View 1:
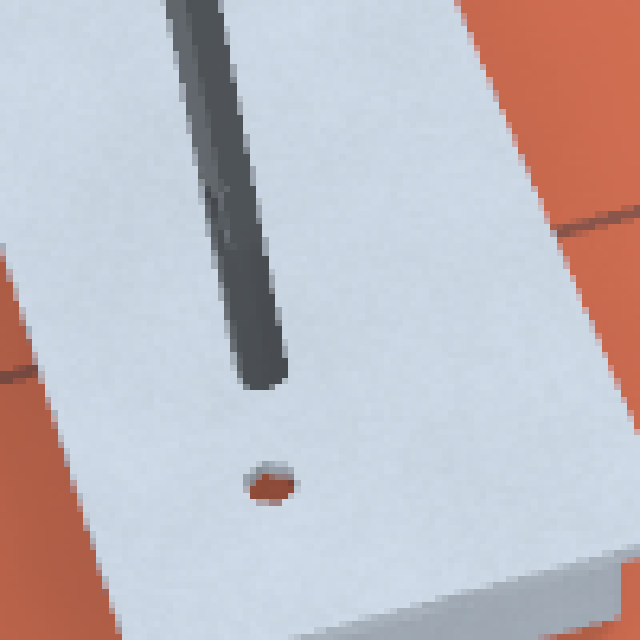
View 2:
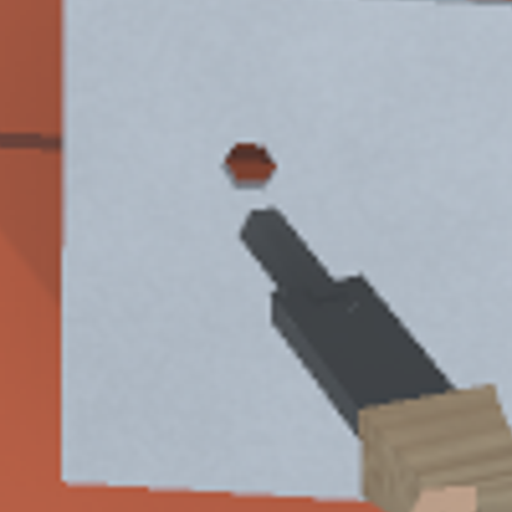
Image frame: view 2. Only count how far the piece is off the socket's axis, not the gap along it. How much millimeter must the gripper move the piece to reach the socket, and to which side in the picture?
1.9 mm to the left
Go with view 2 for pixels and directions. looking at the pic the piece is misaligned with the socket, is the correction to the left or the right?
to the left
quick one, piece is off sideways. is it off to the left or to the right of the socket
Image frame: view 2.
to the right
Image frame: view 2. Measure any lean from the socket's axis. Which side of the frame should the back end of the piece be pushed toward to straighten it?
Left
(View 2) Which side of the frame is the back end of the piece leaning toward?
Right
